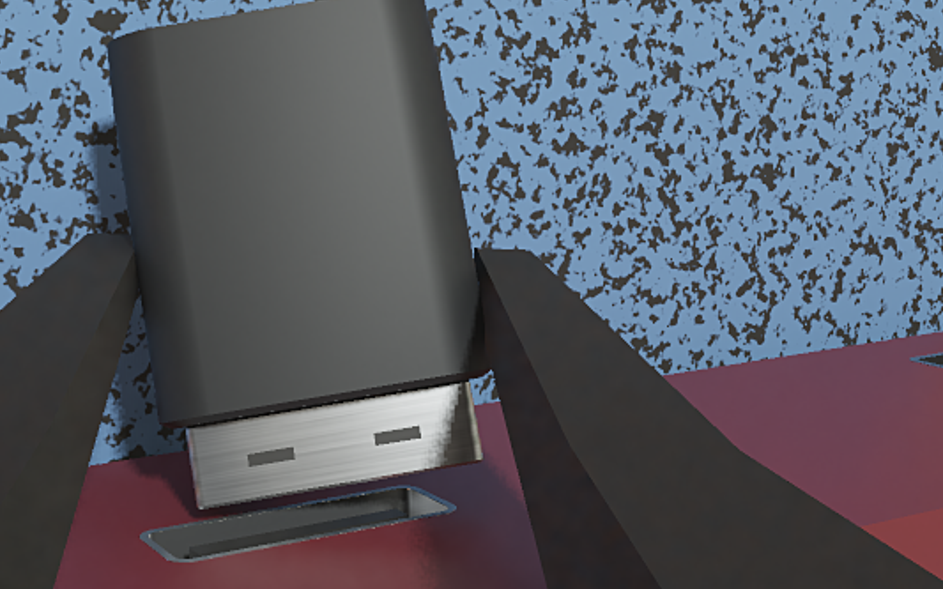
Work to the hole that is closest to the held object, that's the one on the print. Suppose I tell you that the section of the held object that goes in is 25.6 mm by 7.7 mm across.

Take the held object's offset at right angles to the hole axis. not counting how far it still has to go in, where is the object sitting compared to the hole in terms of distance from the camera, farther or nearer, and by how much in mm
farther, 2.4 mm

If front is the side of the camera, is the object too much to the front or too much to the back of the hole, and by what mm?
Too much to the back, 2.4 mm.

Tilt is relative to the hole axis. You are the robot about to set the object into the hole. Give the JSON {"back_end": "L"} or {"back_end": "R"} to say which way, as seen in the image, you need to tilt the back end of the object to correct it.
{"back_end": "R"}

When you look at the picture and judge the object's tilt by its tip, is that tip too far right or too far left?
The tip is too far right.

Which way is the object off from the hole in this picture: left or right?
right

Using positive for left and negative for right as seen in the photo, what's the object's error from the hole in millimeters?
-3.7 mm

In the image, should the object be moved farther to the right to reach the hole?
No

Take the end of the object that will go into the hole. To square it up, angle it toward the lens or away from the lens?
Away from the lens

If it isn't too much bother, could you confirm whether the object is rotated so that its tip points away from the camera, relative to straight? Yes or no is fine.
No

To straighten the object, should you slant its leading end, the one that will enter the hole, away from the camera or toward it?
away
